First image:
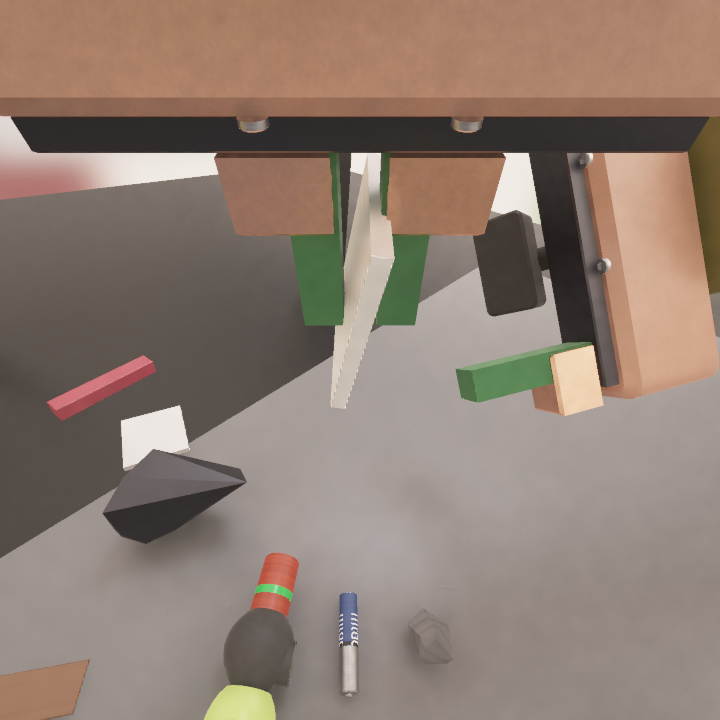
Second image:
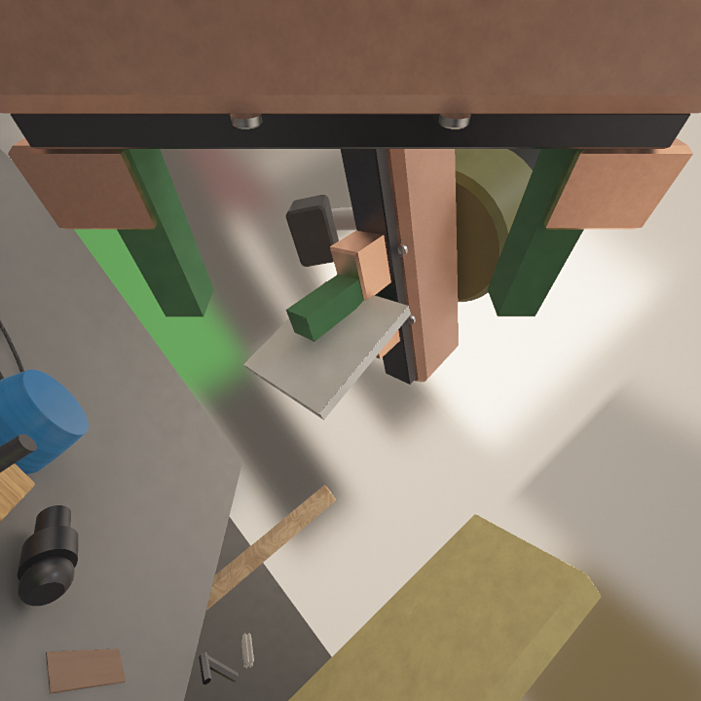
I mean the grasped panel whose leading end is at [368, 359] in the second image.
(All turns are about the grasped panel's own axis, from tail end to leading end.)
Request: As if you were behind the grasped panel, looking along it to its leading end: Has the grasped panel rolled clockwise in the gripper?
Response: Yes
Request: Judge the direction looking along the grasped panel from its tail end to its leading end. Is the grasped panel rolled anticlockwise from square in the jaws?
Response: No
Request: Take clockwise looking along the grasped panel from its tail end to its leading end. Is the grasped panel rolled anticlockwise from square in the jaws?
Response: No
